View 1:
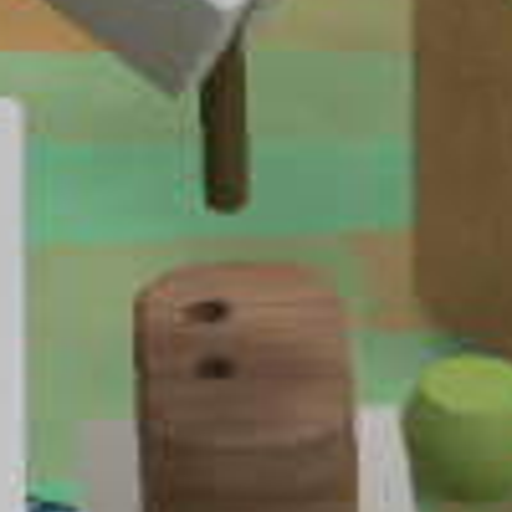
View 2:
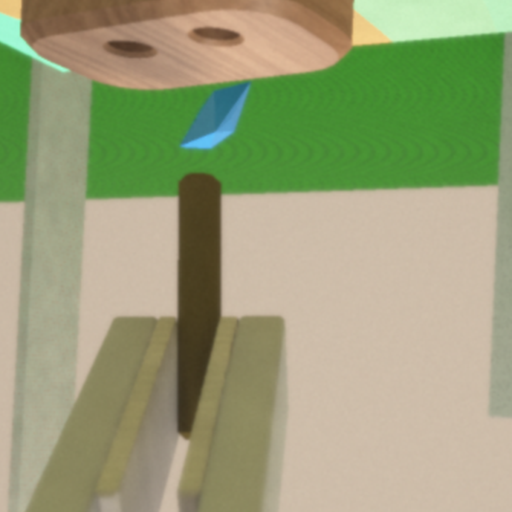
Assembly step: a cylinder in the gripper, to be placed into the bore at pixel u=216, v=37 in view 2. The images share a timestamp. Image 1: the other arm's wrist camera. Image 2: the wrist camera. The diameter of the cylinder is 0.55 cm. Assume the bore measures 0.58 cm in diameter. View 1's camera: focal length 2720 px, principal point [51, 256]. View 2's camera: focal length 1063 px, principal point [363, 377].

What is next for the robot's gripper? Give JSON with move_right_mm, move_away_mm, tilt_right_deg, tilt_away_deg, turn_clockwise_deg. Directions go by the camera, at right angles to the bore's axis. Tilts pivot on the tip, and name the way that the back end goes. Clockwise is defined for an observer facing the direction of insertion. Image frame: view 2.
{"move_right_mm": 1.2, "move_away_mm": -4.7, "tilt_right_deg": -3, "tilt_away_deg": 2, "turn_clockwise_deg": 0}
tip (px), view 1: [226, 207]
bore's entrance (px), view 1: [205, 308]
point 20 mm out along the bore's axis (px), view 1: [199, 169]
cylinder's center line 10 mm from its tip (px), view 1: [224, 132]
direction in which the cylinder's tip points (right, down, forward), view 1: [0.06, 0.90, 0.43]
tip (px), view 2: [199, 175]
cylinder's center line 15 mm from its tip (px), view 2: [199, 292]
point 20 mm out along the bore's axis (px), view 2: [208, 197]
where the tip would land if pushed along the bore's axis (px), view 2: [206, 48]
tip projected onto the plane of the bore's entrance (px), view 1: [231, 322]
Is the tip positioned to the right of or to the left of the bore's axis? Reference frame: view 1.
right
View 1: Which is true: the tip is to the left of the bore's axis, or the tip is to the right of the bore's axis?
right
